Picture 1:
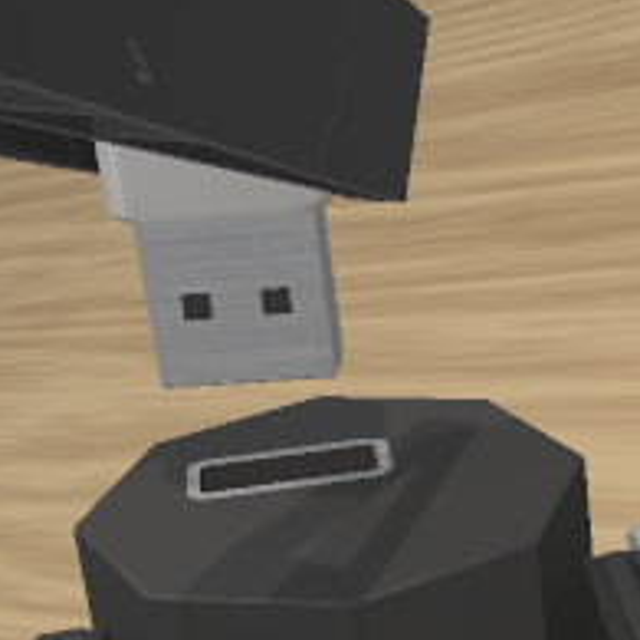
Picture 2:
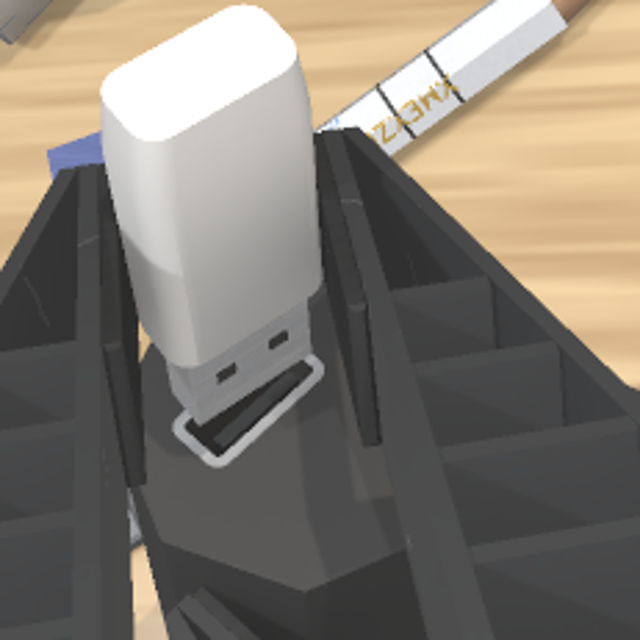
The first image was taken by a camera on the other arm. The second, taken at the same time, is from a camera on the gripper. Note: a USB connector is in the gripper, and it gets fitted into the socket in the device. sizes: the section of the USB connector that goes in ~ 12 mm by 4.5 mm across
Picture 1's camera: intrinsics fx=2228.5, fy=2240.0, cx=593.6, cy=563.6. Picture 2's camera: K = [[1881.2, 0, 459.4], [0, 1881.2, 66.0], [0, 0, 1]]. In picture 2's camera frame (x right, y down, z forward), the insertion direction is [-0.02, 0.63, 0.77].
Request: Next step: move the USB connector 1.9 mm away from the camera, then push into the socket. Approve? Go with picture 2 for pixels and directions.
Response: No. Roll the USB connector 10° counterclockwise, as seen from its back end. Then make that move, and slide it straight in.
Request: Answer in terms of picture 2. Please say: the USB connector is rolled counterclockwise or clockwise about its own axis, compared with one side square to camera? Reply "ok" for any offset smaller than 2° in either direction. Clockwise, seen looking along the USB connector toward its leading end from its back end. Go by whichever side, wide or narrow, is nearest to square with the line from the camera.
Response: counterclockwise
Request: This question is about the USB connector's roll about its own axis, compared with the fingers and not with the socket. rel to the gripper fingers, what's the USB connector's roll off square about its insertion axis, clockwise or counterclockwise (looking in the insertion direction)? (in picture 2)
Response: counterclockwise
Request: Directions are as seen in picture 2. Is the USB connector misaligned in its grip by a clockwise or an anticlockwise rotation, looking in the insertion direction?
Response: Anticlockwise
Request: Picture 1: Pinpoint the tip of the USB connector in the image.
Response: (253, 371)
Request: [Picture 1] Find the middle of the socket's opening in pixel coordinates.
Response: (288, 468)
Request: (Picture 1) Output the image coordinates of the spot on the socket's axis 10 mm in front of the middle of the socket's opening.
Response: (268, 334)
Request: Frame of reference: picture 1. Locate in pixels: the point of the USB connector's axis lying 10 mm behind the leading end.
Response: (232, 230)
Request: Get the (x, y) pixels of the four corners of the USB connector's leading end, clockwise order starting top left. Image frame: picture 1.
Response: (172, 365), (344, 353), (337, 378), (160, 390)
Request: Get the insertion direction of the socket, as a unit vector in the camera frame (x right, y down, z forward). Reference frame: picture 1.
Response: [0.08, 0.89, 0.45]
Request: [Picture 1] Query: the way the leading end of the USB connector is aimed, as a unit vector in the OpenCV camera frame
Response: [0.08, 0.89, 0.45]
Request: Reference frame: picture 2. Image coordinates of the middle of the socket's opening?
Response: (249, 398)
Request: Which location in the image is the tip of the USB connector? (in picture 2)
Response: (242, 372)
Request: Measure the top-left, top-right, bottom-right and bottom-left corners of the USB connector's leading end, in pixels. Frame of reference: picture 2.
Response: (170, 391), (283, 318), (313, 353), (199, 427)
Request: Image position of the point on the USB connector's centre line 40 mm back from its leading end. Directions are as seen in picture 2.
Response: (202, 87)
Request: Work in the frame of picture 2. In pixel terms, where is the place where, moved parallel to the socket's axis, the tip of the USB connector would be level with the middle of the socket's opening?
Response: (248, 416)
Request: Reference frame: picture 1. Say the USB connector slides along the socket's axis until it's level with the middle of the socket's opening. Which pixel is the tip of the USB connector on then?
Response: (270, 478)
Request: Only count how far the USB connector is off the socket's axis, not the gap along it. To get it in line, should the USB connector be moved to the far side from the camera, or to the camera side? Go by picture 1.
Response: To the far side from the camera, 1.3 mm.
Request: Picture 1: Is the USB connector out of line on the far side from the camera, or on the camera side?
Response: On the camera side, 1.3 mm.
